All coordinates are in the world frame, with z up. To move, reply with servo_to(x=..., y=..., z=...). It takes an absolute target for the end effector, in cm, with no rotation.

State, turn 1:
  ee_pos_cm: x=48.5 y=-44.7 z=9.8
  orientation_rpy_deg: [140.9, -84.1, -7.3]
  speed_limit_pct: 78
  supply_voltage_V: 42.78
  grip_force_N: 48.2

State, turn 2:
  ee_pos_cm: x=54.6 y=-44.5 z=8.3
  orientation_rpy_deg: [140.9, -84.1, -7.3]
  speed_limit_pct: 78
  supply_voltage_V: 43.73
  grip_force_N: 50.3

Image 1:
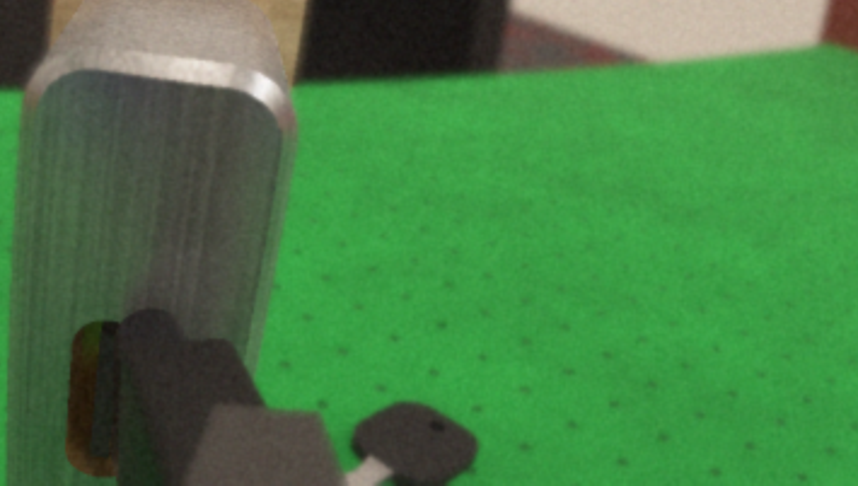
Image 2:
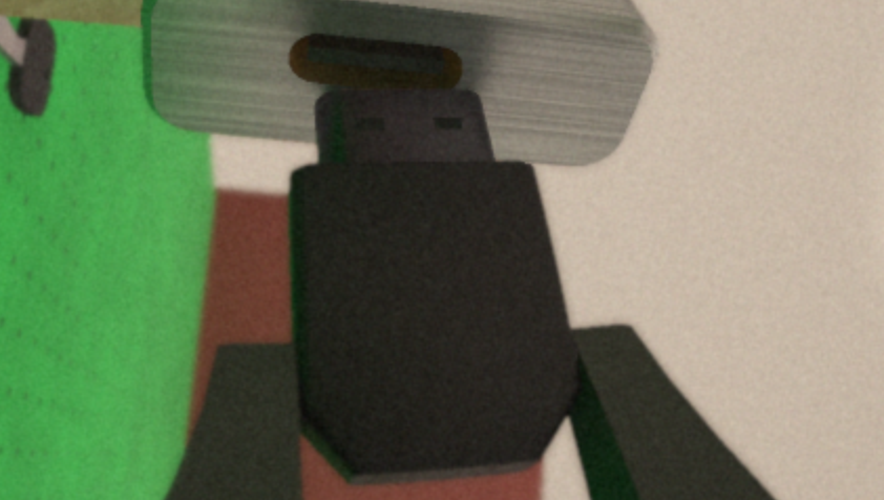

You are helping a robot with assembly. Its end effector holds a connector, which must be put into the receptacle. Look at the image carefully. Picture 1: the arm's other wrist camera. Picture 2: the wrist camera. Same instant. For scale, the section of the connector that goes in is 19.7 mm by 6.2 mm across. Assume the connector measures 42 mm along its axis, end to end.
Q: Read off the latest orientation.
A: [140.9, -84.1, -7.3]

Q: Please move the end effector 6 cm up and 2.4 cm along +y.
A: servo_to(x=54.6, y=-42.1, z=14.3)
